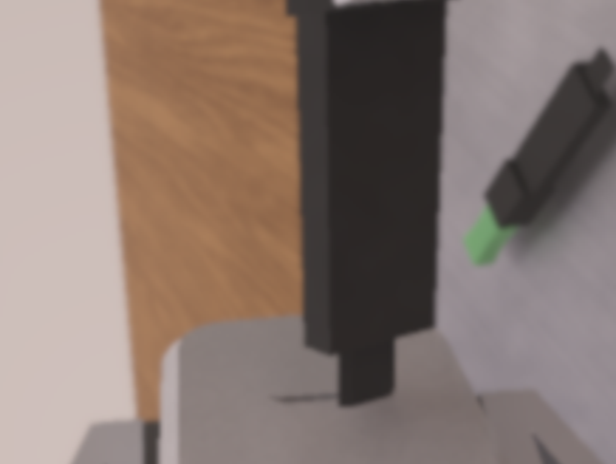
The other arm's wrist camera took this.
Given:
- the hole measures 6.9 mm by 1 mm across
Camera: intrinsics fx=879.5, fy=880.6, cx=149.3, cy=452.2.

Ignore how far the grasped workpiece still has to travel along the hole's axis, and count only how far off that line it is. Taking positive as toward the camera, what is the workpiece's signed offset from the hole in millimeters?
+1 mm
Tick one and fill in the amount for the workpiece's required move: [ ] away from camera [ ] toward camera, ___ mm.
Away from camera, 1 mm
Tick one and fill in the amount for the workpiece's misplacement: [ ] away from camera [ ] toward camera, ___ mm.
Toward camera, 1 mm
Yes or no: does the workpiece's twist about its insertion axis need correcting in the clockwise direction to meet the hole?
Yes
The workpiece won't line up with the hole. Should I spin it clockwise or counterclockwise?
Spin it 29.1° clockwise.
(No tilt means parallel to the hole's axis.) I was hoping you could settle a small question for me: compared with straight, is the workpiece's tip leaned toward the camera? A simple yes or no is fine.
Yes
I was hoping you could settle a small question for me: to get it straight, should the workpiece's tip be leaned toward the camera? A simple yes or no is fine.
No
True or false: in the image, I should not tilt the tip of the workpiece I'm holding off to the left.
False
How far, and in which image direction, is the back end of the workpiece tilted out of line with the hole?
1.6° to the left
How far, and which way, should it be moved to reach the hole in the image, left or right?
5 mm left
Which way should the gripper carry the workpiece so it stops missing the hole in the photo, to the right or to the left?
It should carry it to the left.
